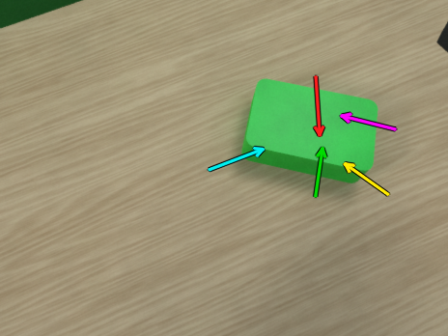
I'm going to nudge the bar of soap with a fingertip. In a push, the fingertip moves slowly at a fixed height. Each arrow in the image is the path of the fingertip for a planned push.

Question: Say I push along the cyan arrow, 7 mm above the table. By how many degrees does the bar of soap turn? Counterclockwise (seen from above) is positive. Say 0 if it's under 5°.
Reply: 0
